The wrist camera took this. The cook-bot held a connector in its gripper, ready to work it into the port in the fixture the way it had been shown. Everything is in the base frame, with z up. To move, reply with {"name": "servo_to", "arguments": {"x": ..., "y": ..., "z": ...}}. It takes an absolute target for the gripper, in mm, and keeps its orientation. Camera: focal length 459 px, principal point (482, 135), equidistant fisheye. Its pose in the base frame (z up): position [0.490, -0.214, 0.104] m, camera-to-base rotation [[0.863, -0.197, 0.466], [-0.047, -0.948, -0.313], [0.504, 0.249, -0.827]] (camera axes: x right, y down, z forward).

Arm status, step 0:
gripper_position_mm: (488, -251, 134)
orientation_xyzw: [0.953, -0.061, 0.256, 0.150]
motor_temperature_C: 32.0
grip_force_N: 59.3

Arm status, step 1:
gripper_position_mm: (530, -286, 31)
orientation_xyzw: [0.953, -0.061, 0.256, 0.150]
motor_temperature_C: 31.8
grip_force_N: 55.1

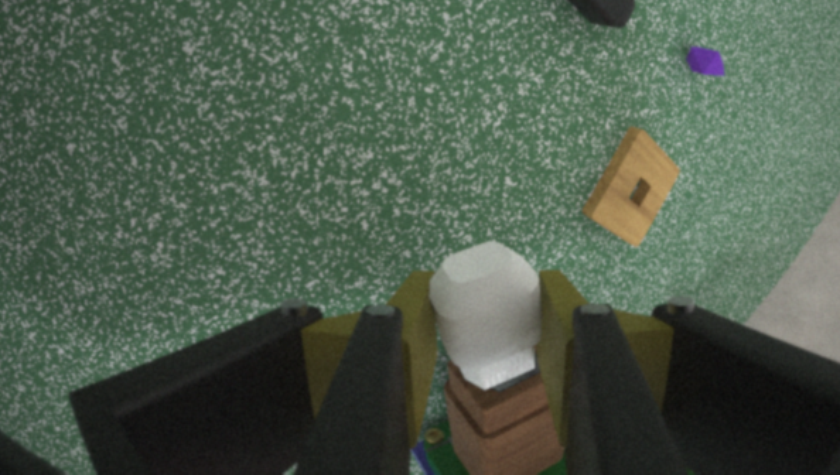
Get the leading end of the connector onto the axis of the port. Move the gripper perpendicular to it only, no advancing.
{"name": "servo_to", "arguments": {"x": 537, "y": -286, "z": 23}}
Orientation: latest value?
[0.953, -0.061, 0.256, 0.150]
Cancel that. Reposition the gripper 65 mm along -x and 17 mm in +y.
{"name": "servo_to", "arguments": {"x": 465, "y": -269, "z": 31}}
